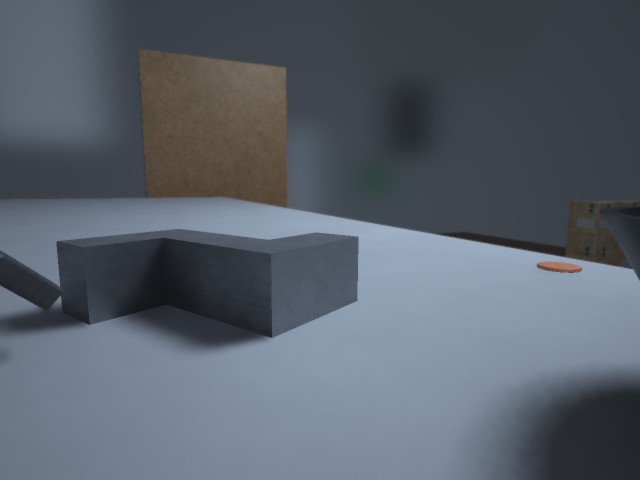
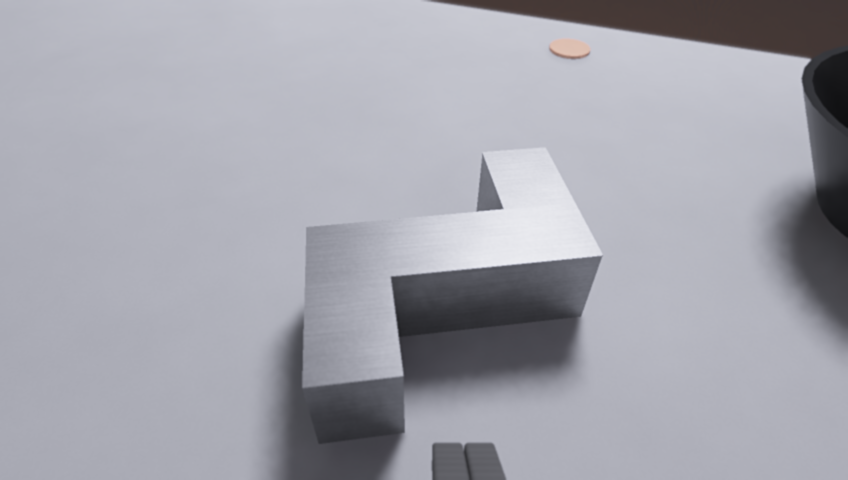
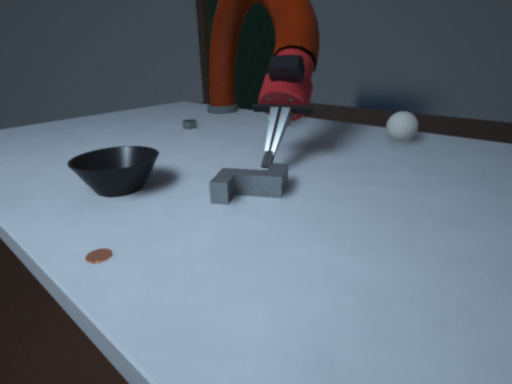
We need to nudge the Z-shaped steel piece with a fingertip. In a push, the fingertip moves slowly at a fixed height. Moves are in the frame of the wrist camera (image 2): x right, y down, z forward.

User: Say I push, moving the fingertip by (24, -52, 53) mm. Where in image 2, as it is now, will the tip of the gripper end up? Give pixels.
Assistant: (525, 233)

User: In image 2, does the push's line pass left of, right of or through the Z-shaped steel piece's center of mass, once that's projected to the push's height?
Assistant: Right of it

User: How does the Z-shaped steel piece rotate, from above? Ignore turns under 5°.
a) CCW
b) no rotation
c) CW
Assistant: a

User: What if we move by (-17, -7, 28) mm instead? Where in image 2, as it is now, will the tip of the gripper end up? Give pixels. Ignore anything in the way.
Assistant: (396, 390)

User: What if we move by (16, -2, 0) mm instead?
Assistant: (532, 450)
